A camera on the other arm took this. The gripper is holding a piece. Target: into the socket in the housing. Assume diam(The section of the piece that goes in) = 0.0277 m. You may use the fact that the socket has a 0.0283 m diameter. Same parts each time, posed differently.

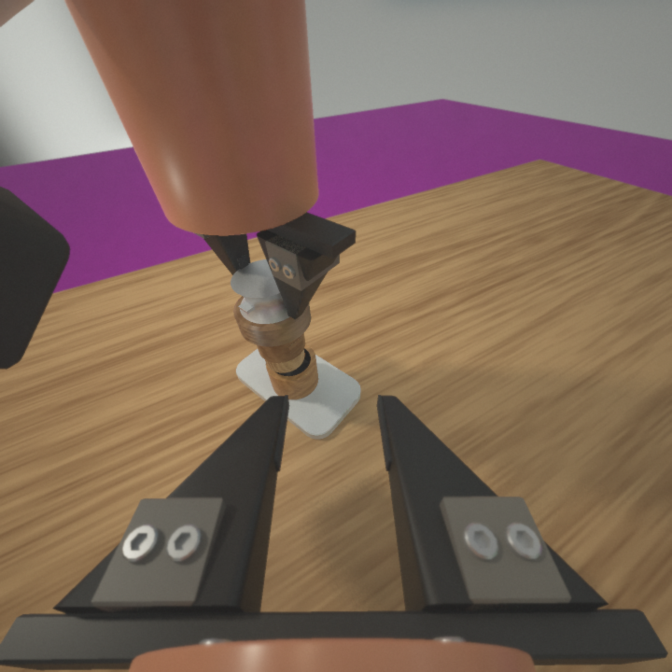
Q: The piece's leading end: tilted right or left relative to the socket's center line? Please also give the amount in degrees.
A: 0°
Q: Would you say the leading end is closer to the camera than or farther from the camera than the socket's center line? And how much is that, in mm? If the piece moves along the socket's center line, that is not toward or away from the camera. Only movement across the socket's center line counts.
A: Closer, 2.2 mm
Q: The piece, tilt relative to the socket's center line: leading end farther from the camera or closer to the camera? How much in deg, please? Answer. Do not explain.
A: Closer, 1°
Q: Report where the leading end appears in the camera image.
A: (285, 357)
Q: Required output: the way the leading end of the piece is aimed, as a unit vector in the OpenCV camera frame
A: [0.04, 0.69, 0.72]

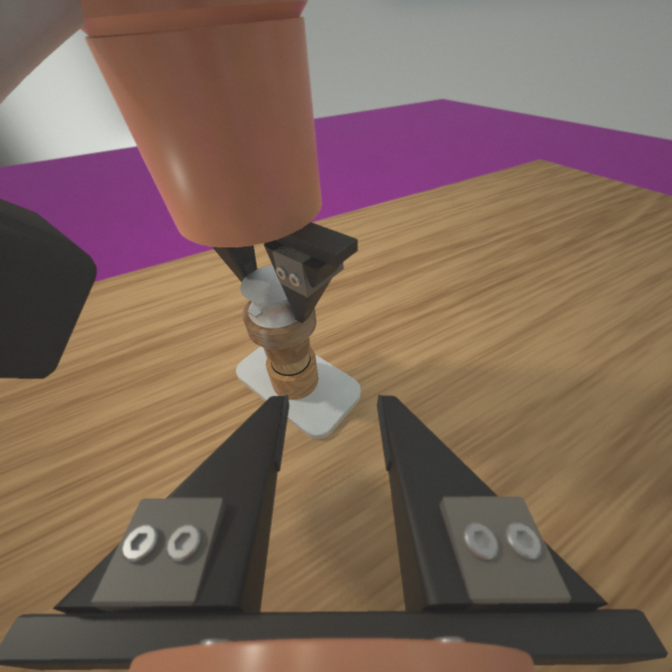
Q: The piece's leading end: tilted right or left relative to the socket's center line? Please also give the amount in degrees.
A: 0°
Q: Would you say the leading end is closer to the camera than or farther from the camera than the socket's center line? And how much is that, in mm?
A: 0.0 mm
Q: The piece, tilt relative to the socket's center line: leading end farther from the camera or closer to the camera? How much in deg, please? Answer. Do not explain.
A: 0°
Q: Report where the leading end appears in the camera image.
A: (290, 359)
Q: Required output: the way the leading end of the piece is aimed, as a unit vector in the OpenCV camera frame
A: [0.04, 0.69, 0.72]

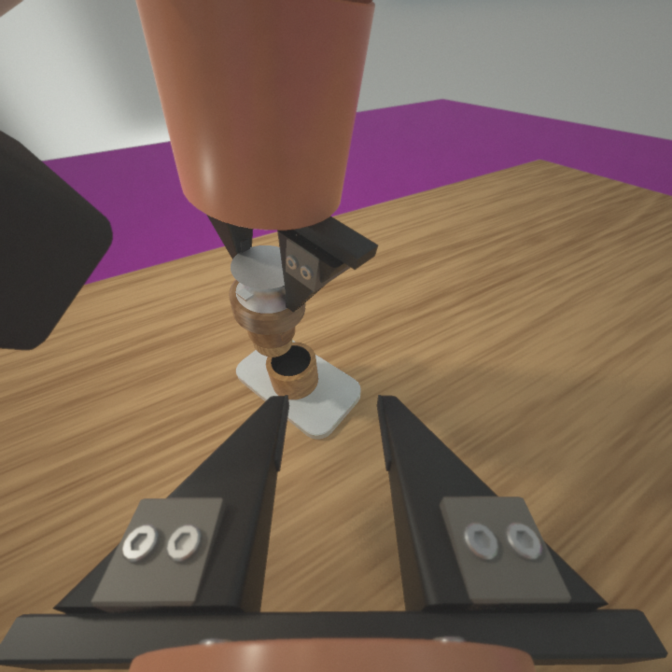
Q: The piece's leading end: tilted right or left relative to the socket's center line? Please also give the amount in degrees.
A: Left, 6°
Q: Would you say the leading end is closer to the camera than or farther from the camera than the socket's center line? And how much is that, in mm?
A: Farther, 10.2 mm
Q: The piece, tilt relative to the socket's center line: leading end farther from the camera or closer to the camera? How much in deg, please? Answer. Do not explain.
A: Farther, 8°
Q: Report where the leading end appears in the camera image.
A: (273, 341)
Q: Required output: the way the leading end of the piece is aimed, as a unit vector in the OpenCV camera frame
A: [-0.11, 0.61, 0.79]

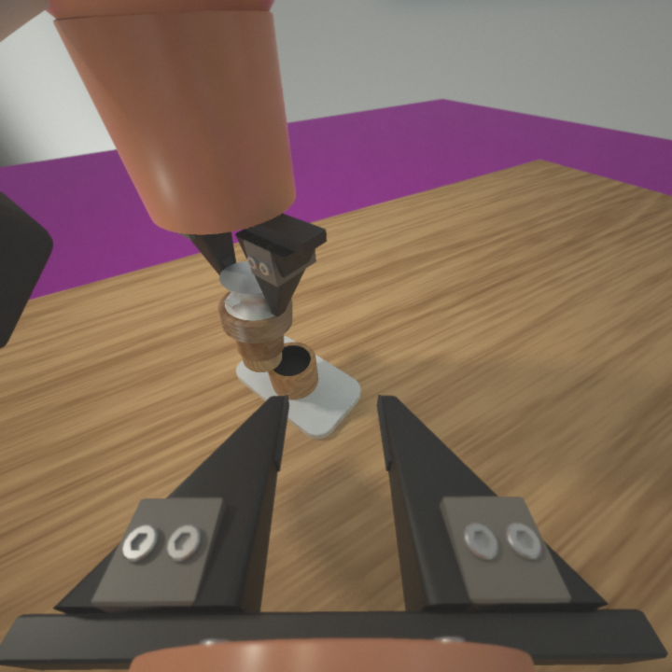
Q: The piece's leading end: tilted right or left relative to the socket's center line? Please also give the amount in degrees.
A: Left, 8°
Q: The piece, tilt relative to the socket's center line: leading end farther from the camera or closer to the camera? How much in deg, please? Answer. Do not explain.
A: Closer, 2°
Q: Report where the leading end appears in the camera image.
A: (262, 358)
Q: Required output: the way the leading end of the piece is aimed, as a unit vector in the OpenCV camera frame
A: [-0.08, 0.74, 0.67]

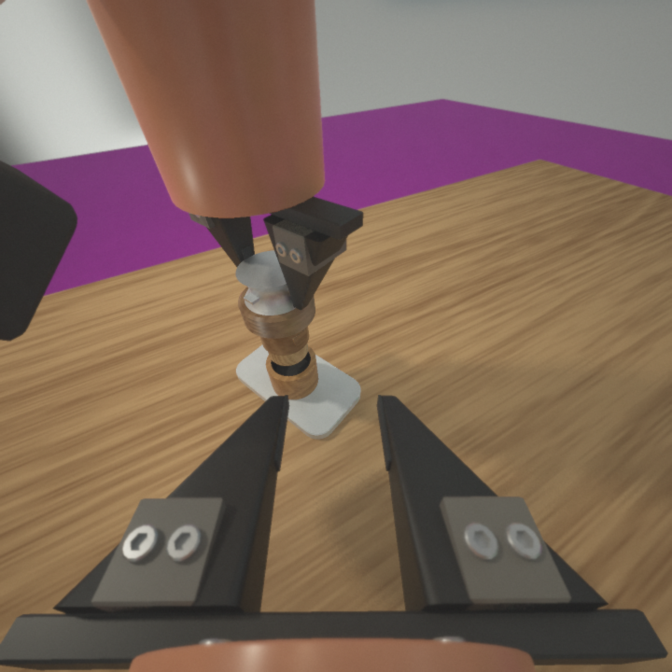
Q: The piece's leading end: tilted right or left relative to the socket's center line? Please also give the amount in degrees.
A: 0°
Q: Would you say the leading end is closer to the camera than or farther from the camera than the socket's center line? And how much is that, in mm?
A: 0.0 mm
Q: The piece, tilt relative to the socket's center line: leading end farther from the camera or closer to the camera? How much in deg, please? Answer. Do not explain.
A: 0°
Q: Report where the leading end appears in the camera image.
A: (288, 351)
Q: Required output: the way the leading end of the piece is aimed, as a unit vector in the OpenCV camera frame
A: [0.03, 0.69, 0.72]

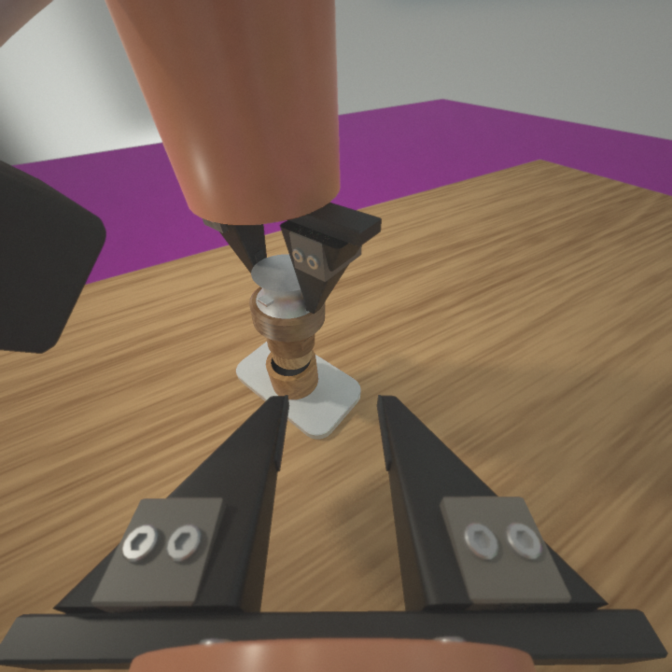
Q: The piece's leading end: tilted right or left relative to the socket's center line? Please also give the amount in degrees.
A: Left, 5°
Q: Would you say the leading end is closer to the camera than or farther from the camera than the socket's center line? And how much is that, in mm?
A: Closer, 2.9 mm
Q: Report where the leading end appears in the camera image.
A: (292, 354)
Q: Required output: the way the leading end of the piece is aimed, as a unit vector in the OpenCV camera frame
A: [-0.05, 0.70, 0.71]
